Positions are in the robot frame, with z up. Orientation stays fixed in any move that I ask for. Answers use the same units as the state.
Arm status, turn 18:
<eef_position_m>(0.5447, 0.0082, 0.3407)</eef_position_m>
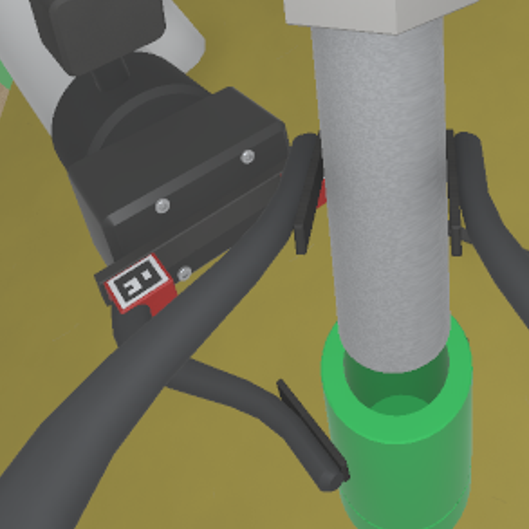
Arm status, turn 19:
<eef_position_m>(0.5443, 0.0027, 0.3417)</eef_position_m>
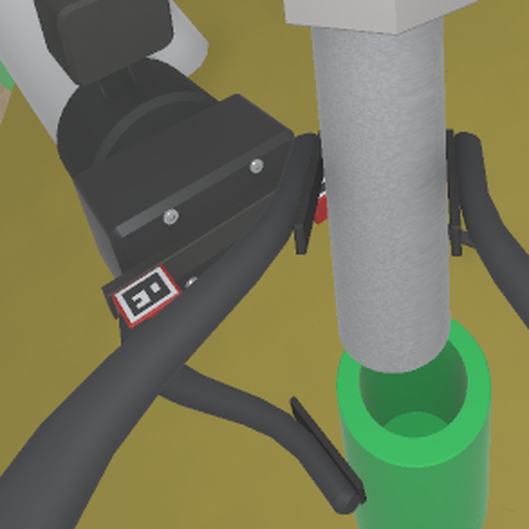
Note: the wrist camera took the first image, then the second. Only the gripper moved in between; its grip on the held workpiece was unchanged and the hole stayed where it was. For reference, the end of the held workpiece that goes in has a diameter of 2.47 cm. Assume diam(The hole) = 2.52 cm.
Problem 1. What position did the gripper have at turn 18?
(0.5447, 0.0082, 0.3407)
